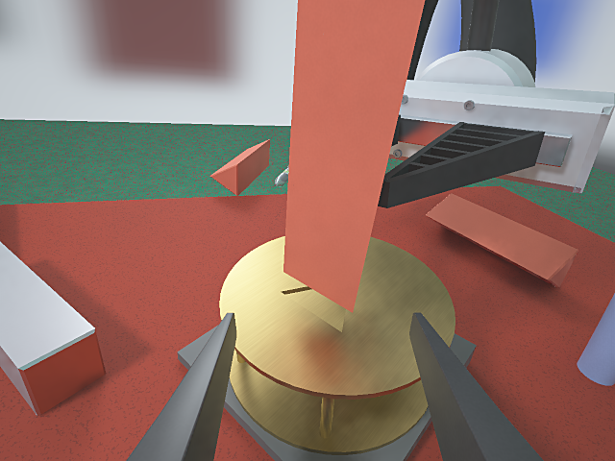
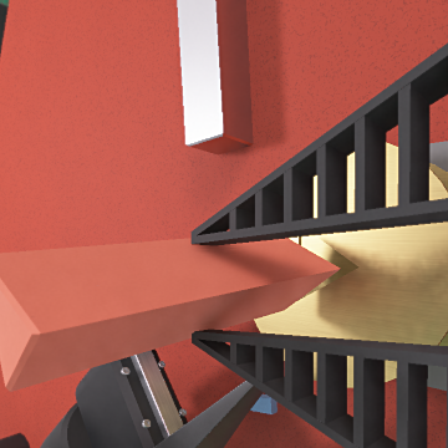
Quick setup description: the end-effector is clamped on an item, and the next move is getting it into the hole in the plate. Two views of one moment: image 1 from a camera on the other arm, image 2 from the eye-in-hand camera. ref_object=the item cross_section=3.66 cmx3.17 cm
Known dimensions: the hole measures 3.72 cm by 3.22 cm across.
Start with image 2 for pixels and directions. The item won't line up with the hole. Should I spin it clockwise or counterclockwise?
Spin it 6° clockwise.
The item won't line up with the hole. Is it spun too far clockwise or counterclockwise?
It's spun 6° too far counterclockwise.
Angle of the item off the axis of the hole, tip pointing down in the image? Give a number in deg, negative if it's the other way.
-5
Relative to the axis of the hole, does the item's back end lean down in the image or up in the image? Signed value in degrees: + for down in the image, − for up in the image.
5
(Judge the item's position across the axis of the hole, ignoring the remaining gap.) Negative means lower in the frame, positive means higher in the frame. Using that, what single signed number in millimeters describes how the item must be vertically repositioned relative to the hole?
+2.2 mm
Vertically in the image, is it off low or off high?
Low
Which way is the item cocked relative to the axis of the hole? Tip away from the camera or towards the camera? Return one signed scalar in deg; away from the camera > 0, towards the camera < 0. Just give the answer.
-2
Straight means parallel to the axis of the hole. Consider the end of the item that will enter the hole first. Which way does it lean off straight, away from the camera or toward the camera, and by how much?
Toward the camera, 2°
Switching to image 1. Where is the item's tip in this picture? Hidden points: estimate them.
x=329, y=280
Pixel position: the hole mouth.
x=324, y=298
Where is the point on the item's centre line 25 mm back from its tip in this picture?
x=336, y=236
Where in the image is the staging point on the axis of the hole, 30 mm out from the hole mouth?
x=328, y=246
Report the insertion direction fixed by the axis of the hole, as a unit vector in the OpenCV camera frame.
[-0.03, 0.85, 0.53]
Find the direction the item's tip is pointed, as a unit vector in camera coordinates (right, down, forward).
[-0.08, 0.80, 0.60]
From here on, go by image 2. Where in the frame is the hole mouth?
x=316, y=264
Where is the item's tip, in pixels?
x=300, y=270
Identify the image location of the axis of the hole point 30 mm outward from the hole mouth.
x=277, y=266
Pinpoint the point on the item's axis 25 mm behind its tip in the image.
x=263, y=277
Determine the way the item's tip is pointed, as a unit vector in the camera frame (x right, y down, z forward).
[0.69, -0.18, 0.70]
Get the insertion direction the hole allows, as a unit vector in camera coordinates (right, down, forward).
[0.67, -0.09, 0.74]
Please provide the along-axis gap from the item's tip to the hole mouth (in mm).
12.9
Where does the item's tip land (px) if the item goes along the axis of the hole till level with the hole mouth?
x=316, y=269
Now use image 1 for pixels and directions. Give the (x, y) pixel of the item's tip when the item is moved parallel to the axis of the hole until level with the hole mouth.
x=327, y=301
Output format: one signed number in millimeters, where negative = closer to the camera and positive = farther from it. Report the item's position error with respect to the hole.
-1.4
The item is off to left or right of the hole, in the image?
Right
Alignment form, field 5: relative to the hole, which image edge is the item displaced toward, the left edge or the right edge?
Right edge
